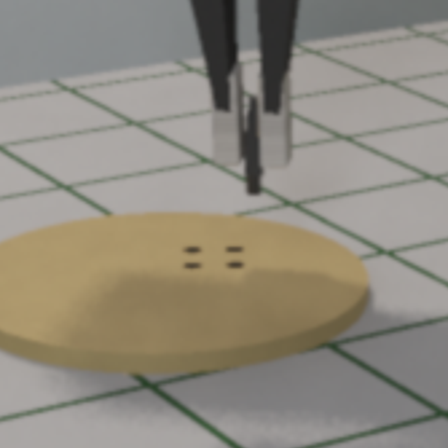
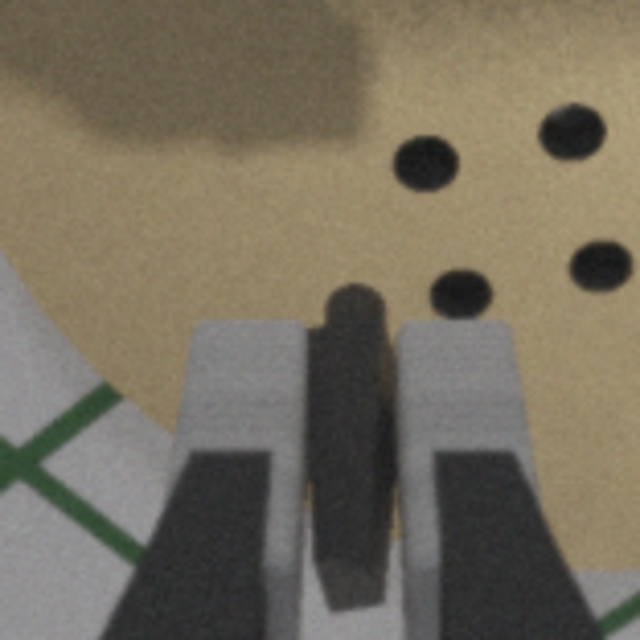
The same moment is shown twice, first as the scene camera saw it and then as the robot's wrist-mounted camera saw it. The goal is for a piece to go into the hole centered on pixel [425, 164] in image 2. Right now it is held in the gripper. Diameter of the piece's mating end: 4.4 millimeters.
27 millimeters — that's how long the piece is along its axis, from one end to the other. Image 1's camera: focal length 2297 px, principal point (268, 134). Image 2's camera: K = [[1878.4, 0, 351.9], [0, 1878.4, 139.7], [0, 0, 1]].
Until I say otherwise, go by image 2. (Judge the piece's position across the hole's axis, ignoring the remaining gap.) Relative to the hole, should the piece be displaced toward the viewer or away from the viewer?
Away from the viewer
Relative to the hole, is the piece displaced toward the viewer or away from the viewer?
Toward the viewer
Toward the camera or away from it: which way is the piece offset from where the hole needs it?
Toward
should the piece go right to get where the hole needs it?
yes
